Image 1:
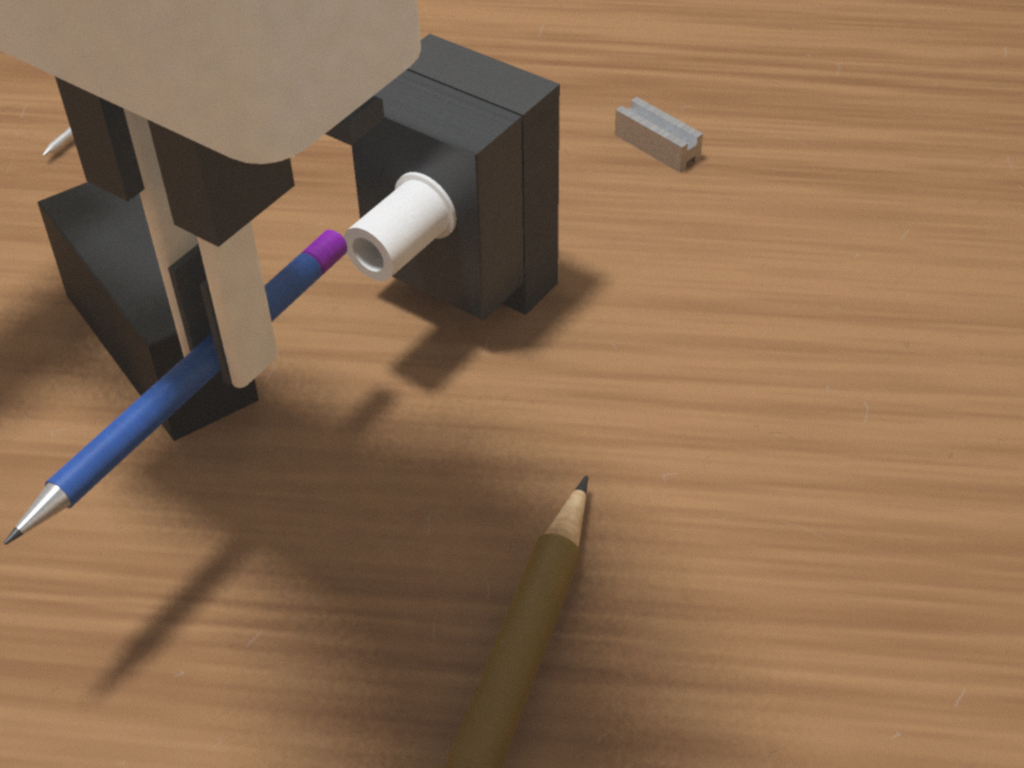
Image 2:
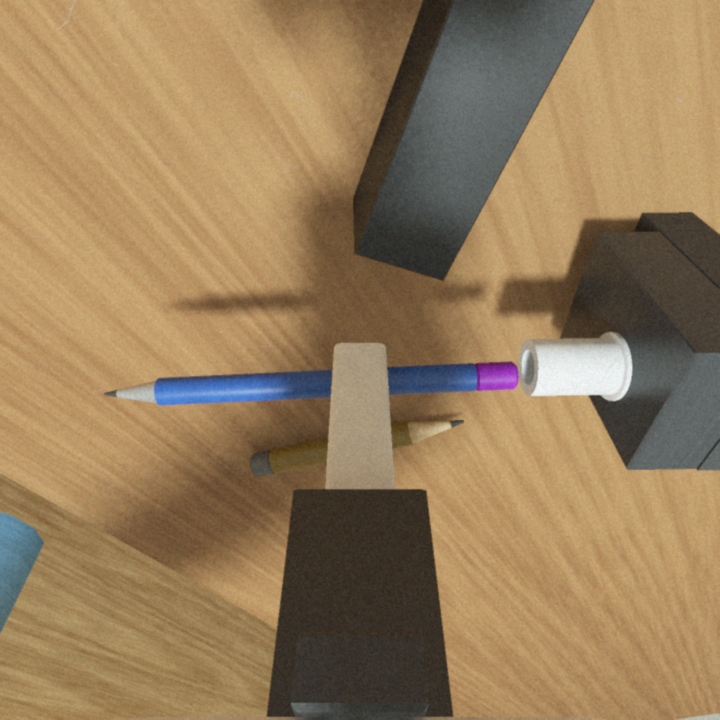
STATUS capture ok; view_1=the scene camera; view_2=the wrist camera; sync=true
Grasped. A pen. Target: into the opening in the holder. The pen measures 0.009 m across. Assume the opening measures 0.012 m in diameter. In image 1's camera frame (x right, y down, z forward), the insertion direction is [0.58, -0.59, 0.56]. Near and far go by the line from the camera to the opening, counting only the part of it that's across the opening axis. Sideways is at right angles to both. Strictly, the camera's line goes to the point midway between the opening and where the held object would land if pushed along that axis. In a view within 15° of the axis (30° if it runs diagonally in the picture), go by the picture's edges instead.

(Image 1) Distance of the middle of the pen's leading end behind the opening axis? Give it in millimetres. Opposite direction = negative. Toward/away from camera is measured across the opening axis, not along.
-3.7
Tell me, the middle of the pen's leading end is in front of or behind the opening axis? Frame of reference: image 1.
In front
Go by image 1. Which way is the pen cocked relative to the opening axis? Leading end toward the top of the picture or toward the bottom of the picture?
Up
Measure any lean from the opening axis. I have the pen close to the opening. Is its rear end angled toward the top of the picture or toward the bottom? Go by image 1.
Bottom
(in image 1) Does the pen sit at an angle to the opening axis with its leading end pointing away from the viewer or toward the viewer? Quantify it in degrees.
Away, 2°
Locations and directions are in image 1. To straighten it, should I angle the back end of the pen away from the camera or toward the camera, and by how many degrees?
Away from the camera, 2 degrees
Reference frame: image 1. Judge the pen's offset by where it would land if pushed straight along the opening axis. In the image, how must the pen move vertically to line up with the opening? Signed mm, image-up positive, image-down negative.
-9.0 mm
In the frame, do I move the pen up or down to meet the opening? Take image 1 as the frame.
down
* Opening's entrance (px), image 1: (368, 254)
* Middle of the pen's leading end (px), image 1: (337, 240)
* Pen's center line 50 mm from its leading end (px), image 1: (226, 341)
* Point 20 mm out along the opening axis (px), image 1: (324, 291)
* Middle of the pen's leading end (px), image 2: (515, 375)
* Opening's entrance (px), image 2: (528, 367)
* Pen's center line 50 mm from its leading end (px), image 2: (358, 382)
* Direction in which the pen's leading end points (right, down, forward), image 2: [1.00, -0.05, -0.02]
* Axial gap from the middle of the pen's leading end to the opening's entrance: 7.5 mm
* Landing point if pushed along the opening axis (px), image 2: (538, 374)
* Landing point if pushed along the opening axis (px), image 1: (353, 227)
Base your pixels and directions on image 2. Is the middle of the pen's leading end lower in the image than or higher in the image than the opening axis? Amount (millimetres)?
Lower, 2.5 mm
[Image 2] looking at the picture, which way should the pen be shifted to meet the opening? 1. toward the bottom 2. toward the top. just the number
2
